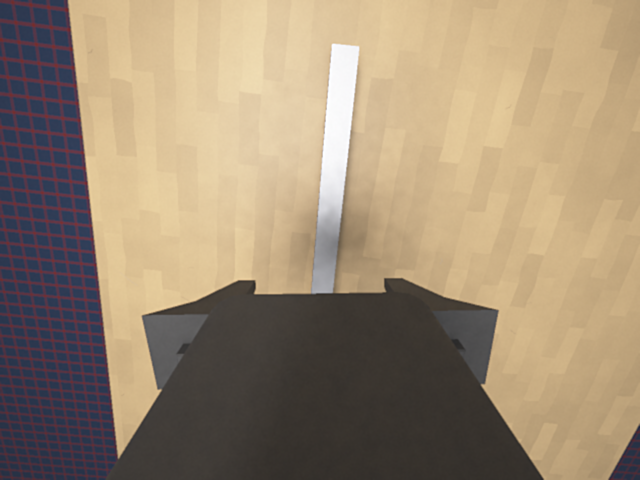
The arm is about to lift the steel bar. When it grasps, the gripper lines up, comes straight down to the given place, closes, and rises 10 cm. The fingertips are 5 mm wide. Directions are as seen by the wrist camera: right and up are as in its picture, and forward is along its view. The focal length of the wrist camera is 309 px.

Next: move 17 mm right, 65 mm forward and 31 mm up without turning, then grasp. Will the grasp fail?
Yes

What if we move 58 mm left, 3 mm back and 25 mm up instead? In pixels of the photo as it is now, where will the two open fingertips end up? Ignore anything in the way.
[127, 229] and [258, 227]

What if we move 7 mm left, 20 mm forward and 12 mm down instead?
[249, 300] and [362, 298]

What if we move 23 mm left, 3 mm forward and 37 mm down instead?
[209, 360] and [334, 358]

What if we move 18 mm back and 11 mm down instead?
[246, 316] and [393, 314]

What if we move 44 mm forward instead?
[270, 273] and [368, 272]

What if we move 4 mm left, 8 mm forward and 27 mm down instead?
[250, 336] and [372, 334]

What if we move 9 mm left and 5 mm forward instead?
[240, 282] and [364, 280]

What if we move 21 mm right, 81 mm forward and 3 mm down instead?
[307, 271] and [389, 270]
